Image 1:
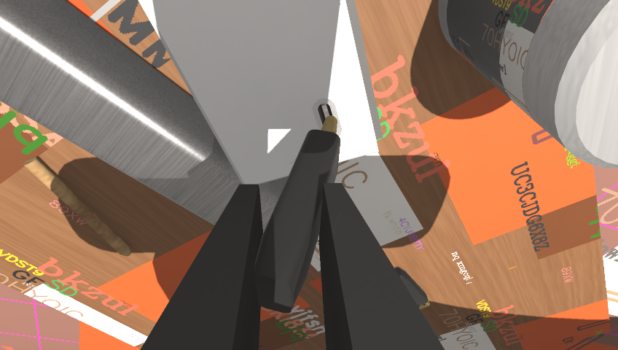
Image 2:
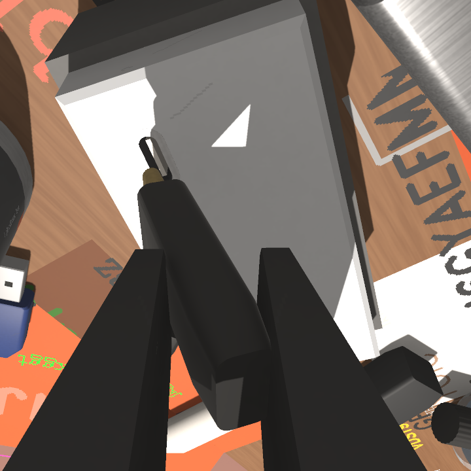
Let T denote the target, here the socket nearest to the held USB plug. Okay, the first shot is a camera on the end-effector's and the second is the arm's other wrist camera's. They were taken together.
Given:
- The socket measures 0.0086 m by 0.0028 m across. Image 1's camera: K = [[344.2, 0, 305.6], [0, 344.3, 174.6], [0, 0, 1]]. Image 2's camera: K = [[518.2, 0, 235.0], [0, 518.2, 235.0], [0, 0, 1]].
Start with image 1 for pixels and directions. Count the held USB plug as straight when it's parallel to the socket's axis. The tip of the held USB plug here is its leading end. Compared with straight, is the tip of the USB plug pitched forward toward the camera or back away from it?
The tip is pitched forward toward the camera.
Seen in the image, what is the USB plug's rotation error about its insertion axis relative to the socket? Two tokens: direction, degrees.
clockwise 19
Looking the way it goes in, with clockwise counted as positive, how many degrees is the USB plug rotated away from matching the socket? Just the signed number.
+19
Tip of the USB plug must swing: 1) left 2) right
1
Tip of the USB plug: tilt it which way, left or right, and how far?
18° to the left
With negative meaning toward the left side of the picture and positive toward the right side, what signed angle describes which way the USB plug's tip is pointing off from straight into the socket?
+18°
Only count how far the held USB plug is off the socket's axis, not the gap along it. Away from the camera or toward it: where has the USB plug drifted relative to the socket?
Toward it
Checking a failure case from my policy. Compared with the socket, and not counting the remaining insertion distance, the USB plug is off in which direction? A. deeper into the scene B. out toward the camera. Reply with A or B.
B
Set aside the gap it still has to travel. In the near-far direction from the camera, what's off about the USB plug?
It's too near the camera.
